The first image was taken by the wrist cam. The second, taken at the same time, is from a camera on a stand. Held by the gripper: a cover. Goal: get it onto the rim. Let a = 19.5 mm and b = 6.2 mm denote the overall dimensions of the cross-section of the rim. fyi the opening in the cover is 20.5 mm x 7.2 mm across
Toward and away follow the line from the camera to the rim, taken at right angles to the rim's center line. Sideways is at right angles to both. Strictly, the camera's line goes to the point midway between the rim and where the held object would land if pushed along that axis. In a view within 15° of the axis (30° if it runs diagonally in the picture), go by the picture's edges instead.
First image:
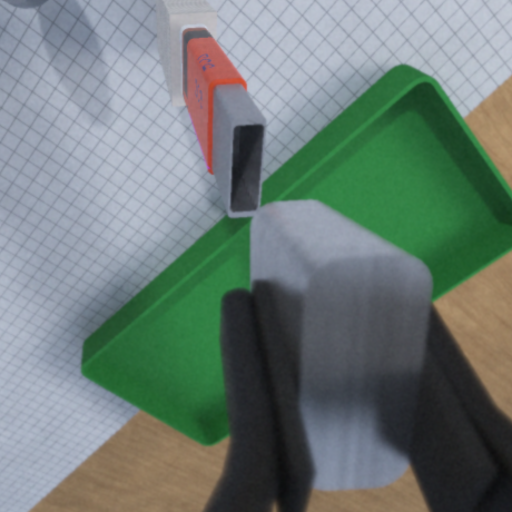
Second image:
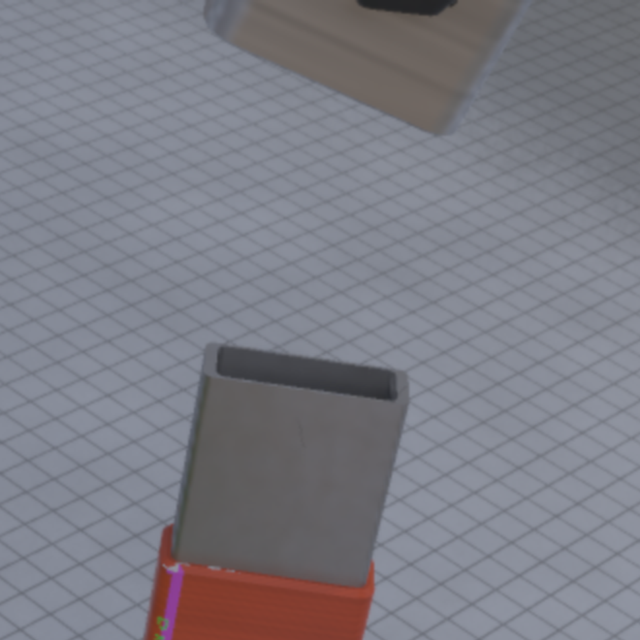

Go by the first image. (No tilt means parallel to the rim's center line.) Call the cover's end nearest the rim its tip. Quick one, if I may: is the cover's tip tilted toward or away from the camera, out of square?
Away
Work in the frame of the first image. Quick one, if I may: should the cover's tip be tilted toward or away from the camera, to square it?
Toward
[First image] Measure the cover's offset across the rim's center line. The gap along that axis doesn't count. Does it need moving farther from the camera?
No.
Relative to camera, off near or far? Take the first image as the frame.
Far
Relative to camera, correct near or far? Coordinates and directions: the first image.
Near
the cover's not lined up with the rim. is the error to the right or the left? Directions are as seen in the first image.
to the left
